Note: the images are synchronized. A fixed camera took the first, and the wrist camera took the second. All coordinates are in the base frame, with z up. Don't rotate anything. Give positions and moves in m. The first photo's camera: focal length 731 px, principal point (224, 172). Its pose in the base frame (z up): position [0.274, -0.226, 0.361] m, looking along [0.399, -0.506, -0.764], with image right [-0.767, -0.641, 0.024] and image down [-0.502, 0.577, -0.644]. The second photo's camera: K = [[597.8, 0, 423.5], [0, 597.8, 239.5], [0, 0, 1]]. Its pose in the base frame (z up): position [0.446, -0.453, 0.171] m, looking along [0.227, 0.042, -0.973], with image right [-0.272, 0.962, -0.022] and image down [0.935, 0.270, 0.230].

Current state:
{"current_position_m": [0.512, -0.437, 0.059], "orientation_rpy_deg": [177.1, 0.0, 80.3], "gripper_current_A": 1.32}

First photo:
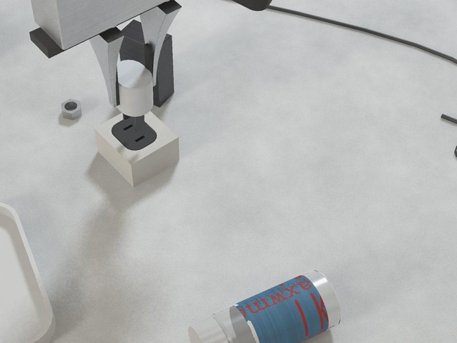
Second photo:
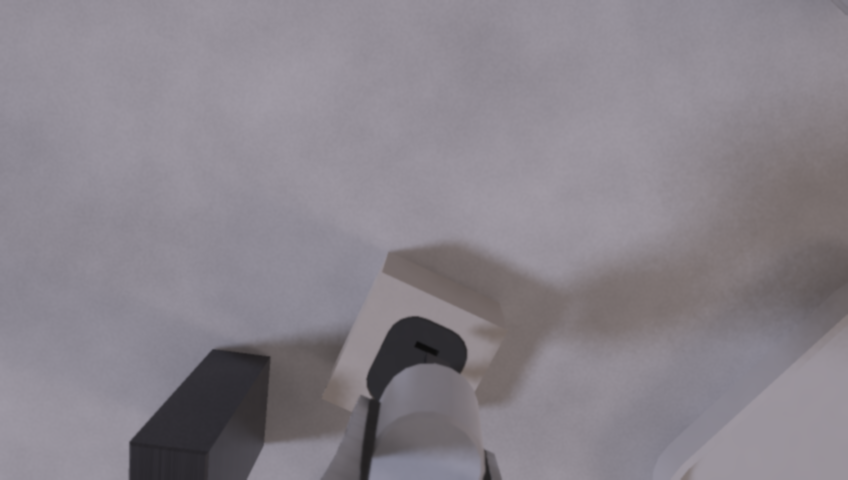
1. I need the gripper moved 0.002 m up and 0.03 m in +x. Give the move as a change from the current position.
[0.030, 0.000, 0.002]
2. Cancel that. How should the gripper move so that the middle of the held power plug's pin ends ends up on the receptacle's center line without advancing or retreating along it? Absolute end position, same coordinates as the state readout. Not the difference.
[0.515, -0.439, 0.059]
